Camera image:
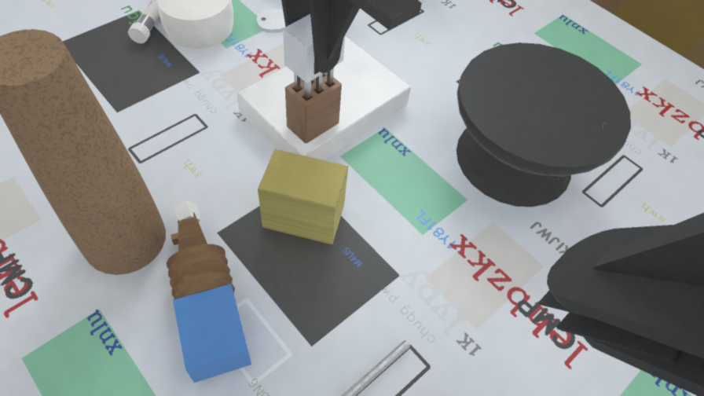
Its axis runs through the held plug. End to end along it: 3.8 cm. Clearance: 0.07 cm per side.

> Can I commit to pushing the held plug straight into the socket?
Yes. It's lined up and straight, so guide it straight in.
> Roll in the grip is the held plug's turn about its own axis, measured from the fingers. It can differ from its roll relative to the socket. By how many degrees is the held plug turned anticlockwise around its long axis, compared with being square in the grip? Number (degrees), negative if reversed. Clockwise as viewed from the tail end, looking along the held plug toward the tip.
2.8
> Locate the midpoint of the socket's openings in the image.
[313, 85]
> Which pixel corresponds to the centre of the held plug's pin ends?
[313, 85]
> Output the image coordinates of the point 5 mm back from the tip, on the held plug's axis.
[313, 78]
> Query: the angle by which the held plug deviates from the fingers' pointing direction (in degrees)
0.0°
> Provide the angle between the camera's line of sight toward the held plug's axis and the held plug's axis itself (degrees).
46.3°
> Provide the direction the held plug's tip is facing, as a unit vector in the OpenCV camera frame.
[-0.06, 0.56, 0.83]
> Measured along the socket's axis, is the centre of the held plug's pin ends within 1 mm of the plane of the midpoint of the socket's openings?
yes
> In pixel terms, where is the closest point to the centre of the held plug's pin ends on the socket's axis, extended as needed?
[313, 85]
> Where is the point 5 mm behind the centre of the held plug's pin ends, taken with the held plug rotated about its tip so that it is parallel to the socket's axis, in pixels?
[313, 78]
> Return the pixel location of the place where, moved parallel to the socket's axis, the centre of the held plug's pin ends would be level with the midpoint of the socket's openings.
[313, 85]
